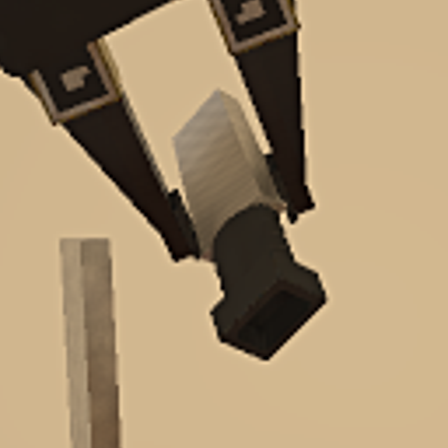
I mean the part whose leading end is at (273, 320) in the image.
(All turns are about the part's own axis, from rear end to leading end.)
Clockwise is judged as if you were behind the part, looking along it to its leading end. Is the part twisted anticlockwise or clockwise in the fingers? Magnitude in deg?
Clockwise, 32 degrees

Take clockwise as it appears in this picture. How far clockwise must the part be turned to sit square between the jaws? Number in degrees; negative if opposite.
32

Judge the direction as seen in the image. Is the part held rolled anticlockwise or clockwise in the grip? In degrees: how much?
Anticlockwise, 32 degrees

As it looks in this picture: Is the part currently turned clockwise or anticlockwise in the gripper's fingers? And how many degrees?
Anticlockwise, 32 degrees
